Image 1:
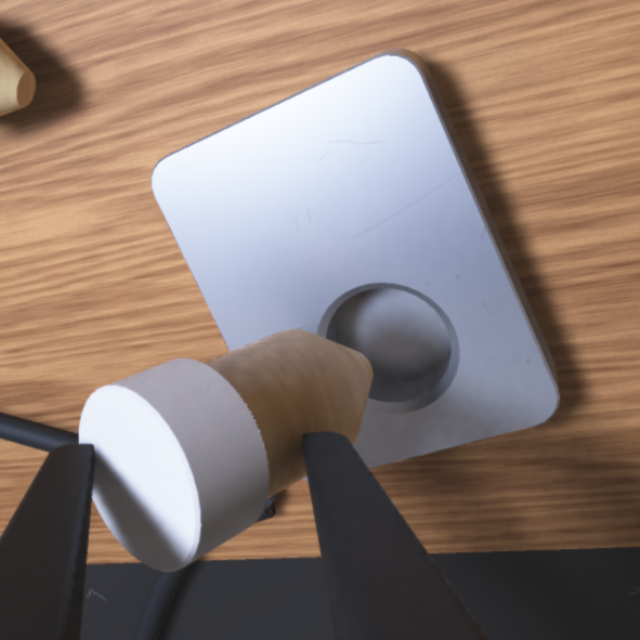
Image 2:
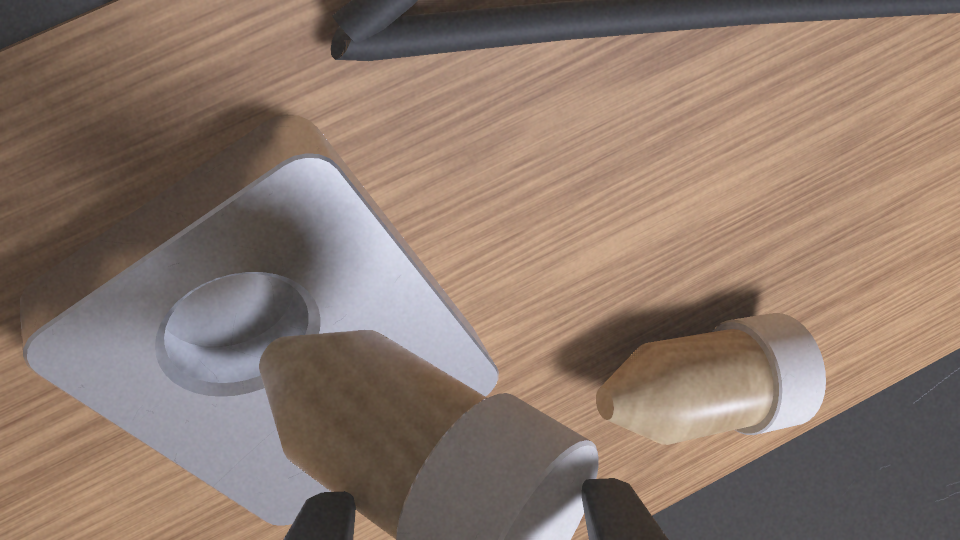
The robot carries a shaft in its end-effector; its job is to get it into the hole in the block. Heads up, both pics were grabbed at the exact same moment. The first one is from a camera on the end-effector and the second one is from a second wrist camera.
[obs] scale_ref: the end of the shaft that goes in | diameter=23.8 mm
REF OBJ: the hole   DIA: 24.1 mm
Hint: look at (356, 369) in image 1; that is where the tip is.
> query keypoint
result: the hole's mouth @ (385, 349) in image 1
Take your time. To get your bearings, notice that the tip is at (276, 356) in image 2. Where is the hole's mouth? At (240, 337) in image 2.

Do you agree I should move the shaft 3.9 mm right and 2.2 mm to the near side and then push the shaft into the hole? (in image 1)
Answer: Not yet. Tilt the shaft's rear end 28° right and 8° to the near side, pivoting on its tip. Then make that move, and slide it straight in.
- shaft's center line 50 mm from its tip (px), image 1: (148, 472)
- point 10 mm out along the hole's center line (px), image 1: (379, 371)
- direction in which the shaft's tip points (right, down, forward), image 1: [0.73, -0.21, 0.65]
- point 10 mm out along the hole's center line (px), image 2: (254, 377)
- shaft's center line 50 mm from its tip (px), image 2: (525, 523)
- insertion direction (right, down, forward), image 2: [-0.39, -0.61, 0.69]
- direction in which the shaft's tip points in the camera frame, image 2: [-0.78, -0.41, 0.46]
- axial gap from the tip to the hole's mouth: 8.0 mm
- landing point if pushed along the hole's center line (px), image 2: (265, 325)
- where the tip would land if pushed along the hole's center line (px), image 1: (363, 352)
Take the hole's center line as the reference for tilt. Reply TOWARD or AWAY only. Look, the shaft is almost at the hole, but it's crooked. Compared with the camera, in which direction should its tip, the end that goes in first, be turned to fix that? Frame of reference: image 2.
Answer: AWAY
